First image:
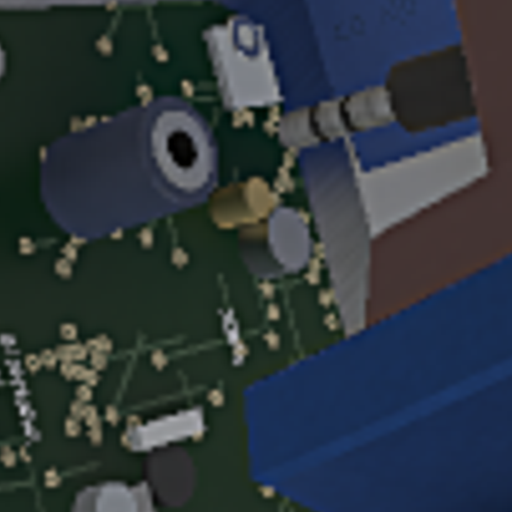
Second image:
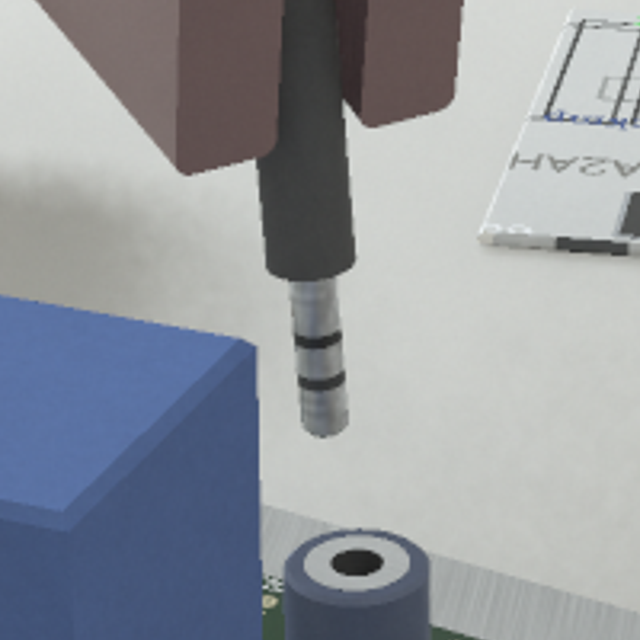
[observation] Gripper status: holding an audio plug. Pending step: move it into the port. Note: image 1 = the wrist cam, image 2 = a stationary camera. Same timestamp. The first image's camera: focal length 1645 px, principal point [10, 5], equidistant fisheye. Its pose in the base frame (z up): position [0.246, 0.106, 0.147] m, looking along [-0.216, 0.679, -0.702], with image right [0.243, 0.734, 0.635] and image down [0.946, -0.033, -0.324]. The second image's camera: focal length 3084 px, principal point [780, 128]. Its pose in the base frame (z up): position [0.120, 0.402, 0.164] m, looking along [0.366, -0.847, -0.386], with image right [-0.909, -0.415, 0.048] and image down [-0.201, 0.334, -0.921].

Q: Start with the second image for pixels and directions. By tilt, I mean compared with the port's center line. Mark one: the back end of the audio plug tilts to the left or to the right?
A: left

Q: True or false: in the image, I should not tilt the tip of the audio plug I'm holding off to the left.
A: False

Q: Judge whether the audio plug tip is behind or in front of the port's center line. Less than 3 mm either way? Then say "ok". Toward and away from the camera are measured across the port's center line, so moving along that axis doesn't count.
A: ok

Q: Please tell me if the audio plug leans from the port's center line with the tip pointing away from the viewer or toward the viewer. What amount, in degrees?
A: 0°
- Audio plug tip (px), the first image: [284, 133]
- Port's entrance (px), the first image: [182, 149]
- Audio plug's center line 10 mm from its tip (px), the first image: [371, 108]
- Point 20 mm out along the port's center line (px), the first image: [338, 90]
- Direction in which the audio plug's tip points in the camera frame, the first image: [-0.68, 0.27, 0.68]
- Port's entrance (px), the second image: [357, 563]
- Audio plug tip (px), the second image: [326, 429]
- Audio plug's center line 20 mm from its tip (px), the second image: [304, 187]
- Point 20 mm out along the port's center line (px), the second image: [355, 329]
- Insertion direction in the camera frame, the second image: [-0.05, 0.92, 0.39]
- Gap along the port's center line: 11.7 mm
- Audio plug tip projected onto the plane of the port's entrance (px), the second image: [327, 565]
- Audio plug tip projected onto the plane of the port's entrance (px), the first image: [195, 165]

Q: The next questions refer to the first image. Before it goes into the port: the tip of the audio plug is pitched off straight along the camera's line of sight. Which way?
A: Toward the lens

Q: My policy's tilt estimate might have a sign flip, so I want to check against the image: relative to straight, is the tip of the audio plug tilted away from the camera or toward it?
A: The tip is tilted toward the camera.
